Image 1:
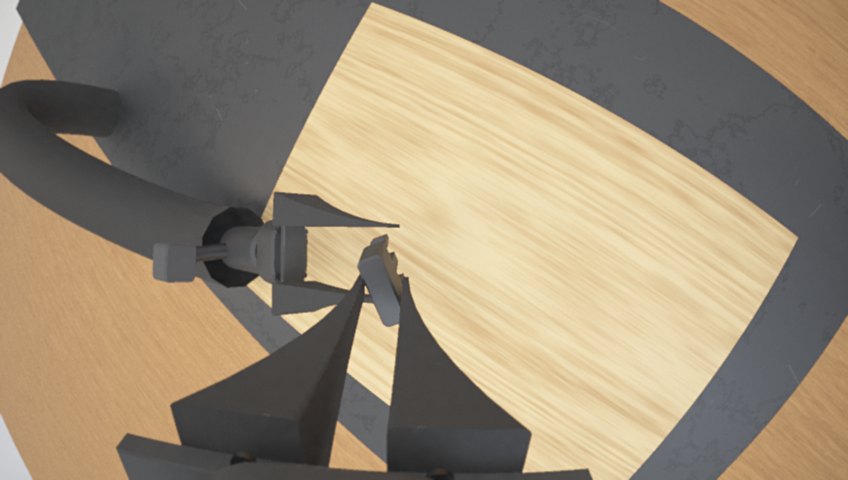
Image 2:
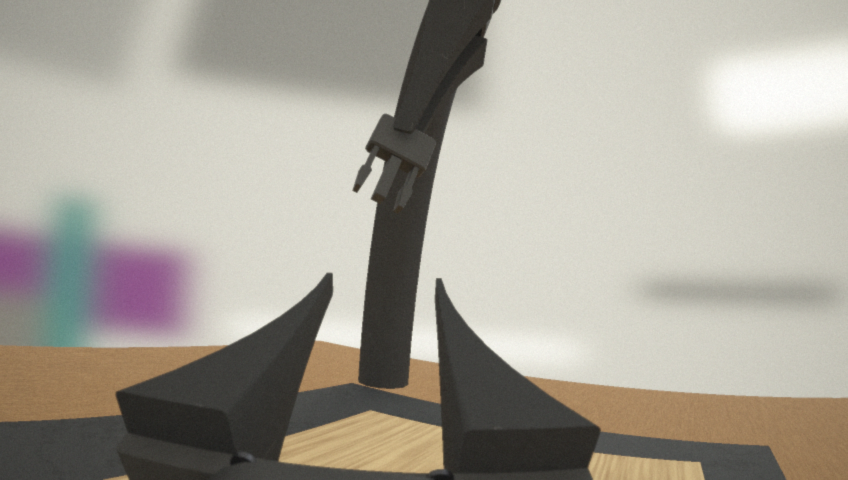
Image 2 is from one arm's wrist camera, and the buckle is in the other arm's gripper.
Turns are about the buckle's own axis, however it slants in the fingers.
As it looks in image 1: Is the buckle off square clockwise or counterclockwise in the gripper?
counterclockwise
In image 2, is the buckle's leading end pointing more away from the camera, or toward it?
toward
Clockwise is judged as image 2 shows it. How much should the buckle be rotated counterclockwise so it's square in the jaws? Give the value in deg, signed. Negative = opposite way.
24
